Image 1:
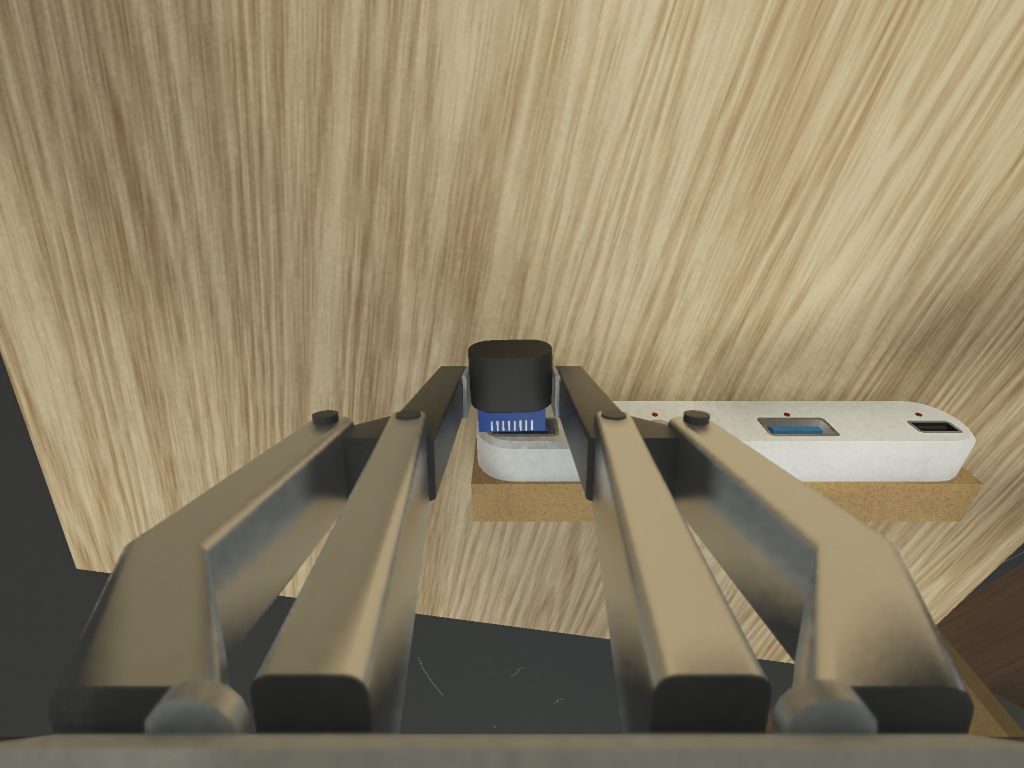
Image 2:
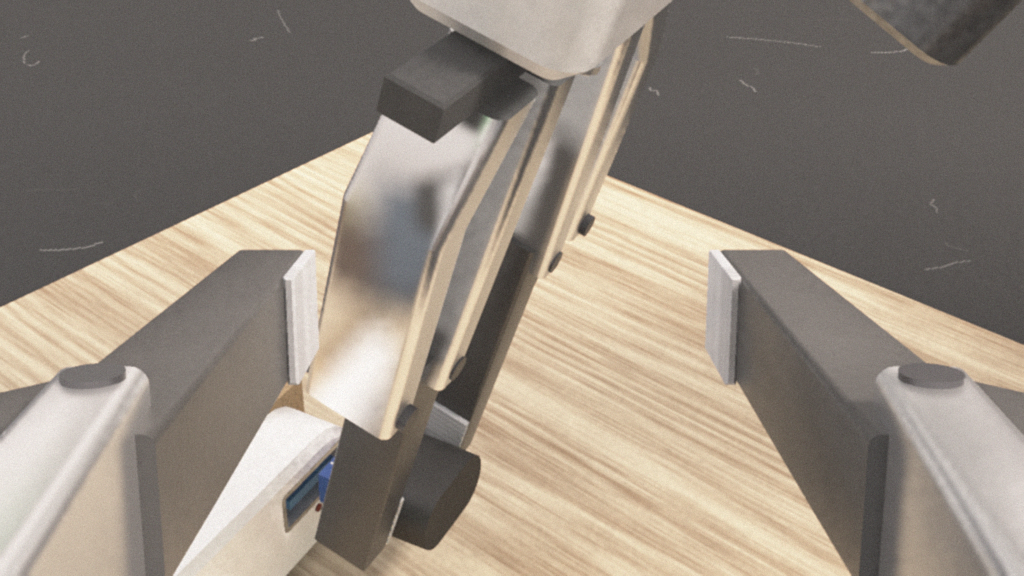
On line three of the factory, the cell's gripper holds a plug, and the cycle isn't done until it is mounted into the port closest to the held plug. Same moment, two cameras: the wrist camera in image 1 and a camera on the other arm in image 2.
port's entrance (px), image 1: [523, 426]
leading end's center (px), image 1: [512, 424]
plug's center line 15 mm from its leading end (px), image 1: [510, 382]
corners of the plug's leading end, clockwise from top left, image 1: [480, 418], [543, 417], [545, 431], [478, 432]
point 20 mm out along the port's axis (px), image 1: [524, 373]
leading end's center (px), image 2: [345, 458]
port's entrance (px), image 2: [315, 483]
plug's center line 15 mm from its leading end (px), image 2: [406, 482]
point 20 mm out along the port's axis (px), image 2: [395, 516]
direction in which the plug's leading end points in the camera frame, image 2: [-0.90, -0.30, 0.33]
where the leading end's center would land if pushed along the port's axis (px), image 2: [324, 449]
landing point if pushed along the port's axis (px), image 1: [512, 438]
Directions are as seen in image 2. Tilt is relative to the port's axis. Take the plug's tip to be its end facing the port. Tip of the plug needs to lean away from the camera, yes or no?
Yes
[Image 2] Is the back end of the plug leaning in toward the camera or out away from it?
away
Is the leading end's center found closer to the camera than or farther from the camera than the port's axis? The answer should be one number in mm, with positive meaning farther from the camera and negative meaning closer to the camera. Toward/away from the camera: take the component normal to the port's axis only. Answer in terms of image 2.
-2.6
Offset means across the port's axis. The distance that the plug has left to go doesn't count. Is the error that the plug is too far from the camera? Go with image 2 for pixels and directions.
No
